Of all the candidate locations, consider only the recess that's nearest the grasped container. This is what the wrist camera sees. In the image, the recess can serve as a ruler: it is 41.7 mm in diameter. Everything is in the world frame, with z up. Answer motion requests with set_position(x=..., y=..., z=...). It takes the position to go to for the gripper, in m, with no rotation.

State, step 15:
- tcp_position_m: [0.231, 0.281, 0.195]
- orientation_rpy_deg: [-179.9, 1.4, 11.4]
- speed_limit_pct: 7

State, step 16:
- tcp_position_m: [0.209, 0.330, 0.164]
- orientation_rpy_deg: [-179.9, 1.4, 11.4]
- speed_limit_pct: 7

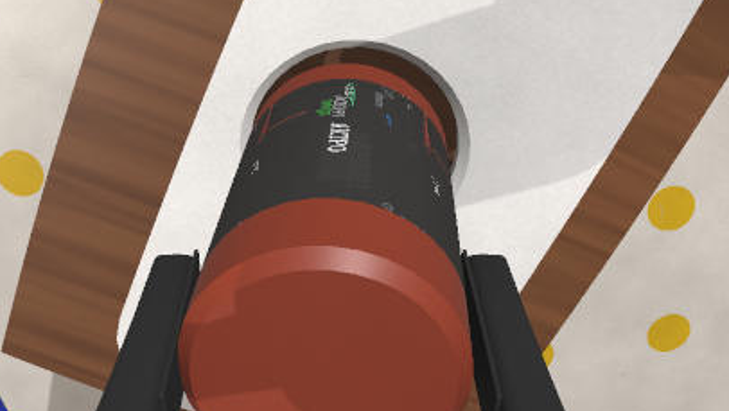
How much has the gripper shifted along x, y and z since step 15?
[-0.022, 0.049, -0.031]

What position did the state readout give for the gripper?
[0.209, 0.330, 0.164]
